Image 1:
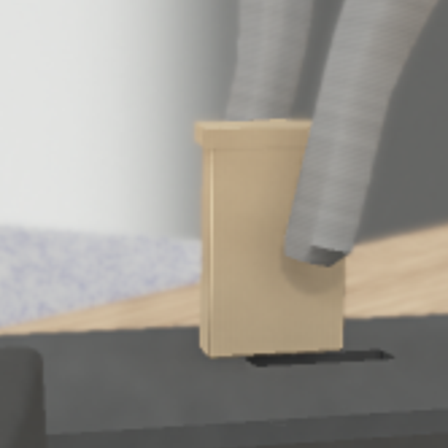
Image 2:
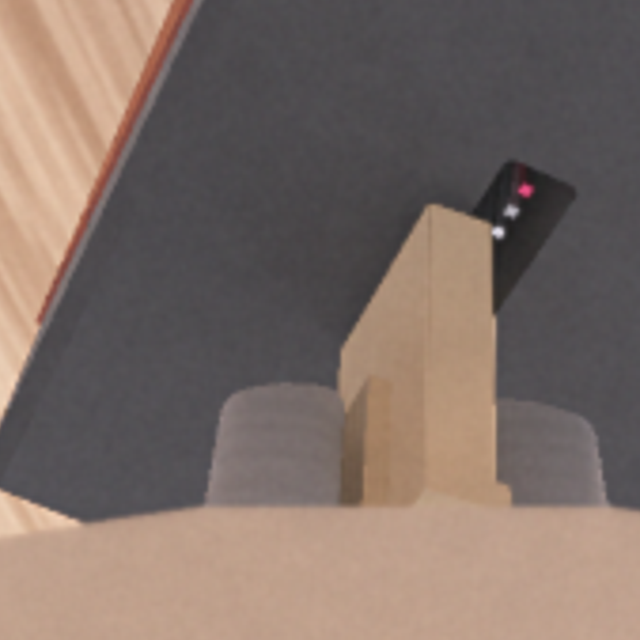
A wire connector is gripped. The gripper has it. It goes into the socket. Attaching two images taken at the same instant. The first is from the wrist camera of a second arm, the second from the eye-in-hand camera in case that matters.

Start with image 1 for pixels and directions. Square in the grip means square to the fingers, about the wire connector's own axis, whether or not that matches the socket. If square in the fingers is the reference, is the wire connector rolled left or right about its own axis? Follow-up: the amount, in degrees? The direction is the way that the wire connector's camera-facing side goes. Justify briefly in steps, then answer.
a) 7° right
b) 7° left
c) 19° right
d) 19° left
Across its leading end, its midline runs from [203, 353] to [336, 345]
Square in the fingers, that would run from [212, 360] to [326, 338]
So it's rolled about 19° left
=> d
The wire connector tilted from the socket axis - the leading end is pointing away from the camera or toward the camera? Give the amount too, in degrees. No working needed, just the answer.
6° away
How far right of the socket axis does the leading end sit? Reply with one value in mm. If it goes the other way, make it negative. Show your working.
Leading end at [270, 349], socket at [320, 358]
Gap along the axis ≈ 0.6 mm
Pushed straight in, it lands at [270, 354]
Its miss has a component of 49.3 px left
Scale that way ≈ 9.35 px/mm
Offset = 49.3 / 9.35 = 5.3 mm
=> -5.3
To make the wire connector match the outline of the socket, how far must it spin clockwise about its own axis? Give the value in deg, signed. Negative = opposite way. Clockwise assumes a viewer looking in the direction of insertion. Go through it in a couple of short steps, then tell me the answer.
Across its leading end, its midline runs from [203, 353] to [336, 345]
Matched to the socket, that would run from [203, 353] to [337, 345]
So it's rolled about 1° counterclockwise
=> 1
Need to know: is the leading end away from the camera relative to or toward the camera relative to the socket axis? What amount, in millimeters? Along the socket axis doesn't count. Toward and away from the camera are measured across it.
1.8 mm away
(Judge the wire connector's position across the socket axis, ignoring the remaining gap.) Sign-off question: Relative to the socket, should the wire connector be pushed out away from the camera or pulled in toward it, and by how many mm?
In toward the camera, 1.8 mm
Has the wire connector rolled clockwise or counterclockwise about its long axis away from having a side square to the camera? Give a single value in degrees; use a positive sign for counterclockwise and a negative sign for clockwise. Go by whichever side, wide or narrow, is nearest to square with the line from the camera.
17
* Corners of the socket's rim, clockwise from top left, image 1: [242, 357], [381, 349], [398, 359], [255, 367]
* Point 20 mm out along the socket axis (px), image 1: [321, 170]
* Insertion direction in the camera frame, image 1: [0.00, 0.99, 0.14]
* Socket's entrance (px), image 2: [489, 256]
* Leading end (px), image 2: [414, 288]
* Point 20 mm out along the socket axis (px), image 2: [461, 481]
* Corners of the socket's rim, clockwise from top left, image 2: [508, 156], [581, 189], [472, 349], [403, 319]
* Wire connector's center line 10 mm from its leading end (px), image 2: [410, 399]
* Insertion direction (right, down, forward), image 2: [0.12, -0.57, 0.81]
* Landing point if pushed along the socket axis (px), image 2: [415, 283]
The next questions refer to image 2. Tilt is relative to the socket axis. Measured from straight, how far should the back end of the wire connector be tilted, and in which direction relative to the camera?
2°, toward the camera
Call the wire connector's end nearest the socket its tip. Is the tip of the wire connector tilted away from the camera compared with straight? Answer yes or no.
no
